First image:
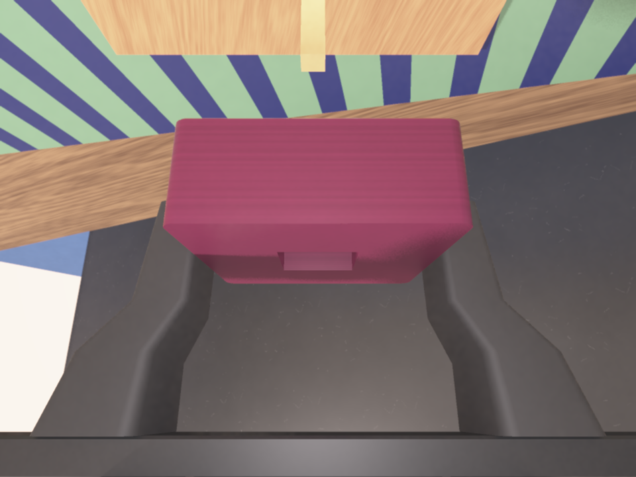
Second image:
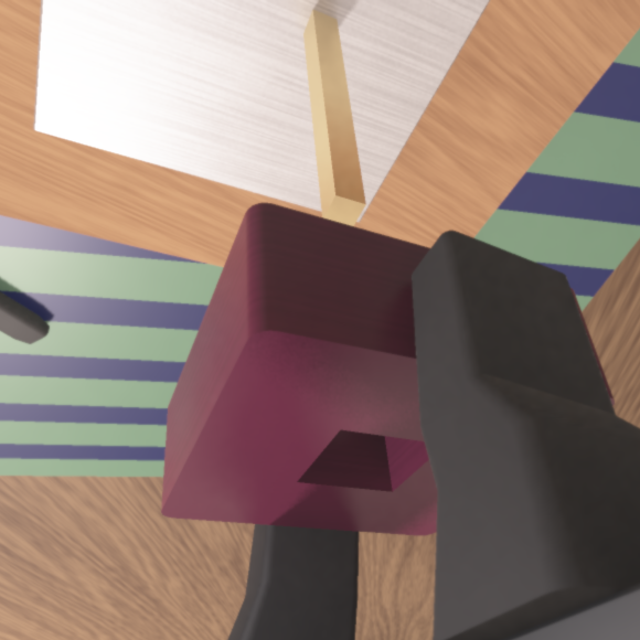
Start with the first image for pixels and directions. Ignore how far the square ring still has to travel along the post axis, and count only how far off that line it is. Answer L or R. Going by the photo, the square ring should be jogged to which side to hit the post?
L

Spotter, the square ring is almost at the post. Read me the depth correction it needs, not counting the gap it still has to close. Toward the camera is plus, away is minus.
-2 mm

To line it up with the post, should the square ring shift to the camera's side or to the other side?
the other side

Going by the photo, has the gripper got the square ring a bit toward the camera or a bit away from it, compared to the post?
A bit toward the camera, 2 mm.
